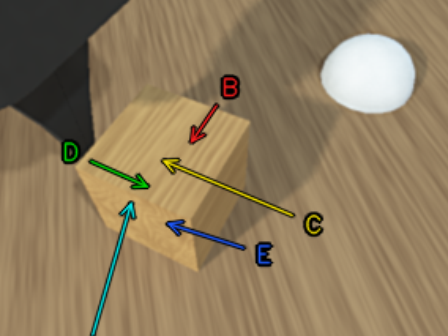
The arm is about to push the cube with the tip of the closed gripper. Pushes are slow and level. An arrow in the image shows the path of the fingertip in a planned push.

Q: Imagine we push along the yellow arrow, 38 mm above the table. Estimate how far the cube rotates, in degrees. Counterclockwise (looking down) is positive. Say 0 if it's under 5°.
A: 0
